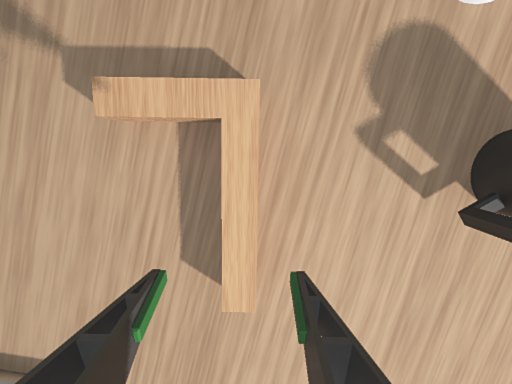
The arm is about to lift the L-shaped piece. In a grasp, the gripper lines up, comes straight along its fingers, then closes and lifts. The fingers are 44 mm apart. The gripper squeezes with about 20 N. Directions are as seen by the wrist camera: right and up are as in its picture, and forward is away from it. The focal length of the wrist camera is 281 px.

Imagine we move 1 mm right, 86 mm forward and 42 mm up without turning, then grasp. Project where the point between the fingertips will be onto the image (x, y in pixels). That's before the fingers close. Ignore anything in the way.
[241, 174]

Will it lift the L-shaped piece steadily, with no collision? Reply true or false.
false

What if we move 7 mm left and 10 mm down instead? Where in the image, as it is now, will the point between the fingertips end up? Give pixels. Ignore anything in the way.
[210, 302]

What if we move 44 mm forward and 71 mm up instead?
[236, 112]

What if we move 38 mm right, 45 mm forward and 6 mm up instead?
[309, 238]

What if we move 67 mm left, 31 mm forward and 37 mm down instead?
[93, 334]
